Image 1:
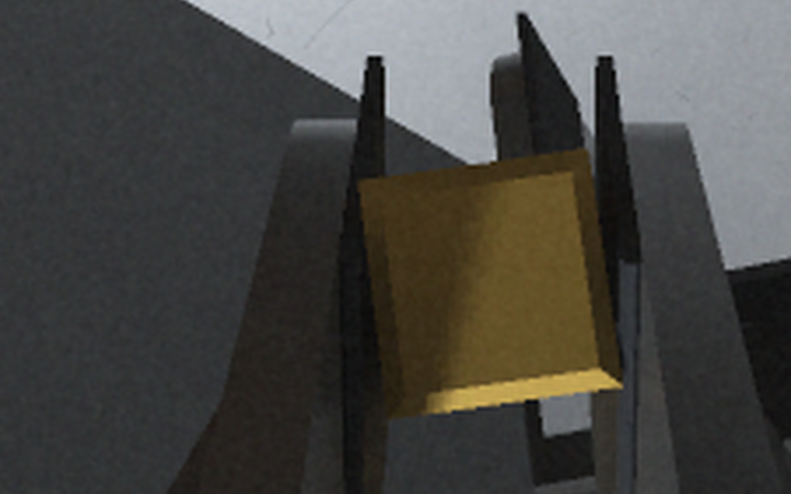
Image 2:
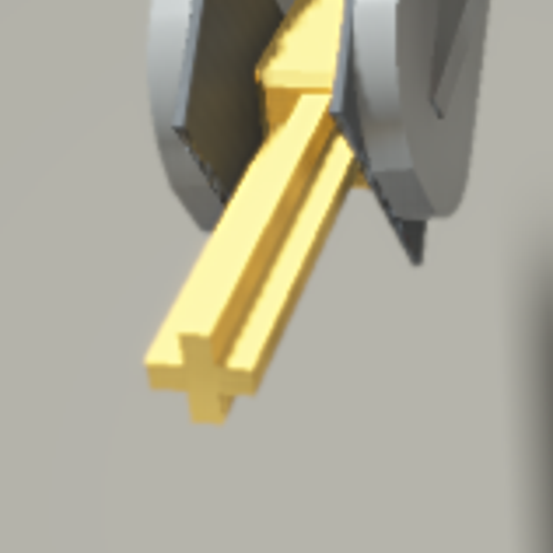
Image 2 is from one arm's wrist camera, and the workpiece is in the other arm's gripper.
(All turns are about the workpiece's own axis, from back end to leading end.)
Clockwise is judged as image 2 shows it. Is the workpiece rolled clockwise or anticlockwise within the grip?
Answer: clockwise

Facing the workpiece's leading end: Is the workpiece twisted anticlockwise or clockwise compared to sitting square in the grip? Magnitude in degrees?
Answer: 8° clockwise
